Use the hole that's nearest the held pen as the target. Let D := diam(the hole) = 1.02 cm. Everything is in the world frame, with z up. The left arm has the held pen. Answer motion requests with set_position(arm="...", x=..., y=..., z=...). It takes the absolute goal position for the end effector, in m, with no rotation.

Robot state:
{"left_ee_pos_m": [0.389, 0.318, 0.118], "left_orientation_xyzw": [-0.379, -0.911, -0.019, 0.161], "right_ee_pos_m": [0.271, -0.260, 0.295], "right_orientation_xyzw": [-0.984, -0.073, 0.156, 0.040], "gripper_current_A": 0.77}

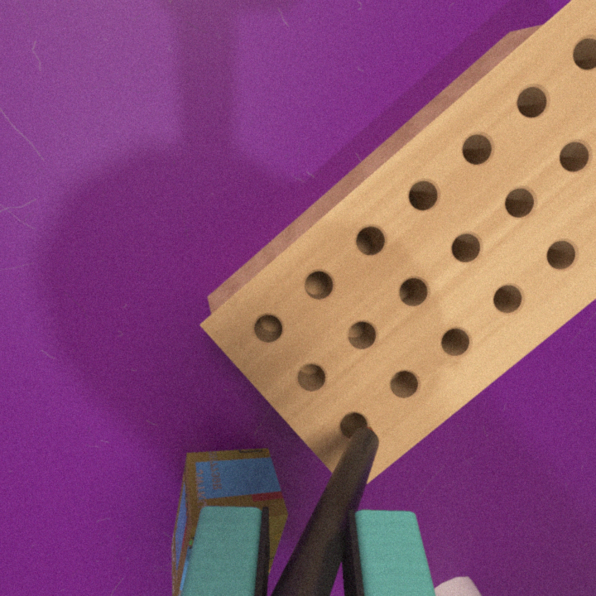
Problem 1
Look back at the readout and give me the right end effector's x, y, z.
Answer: [0.271, -0.260, 0.295]
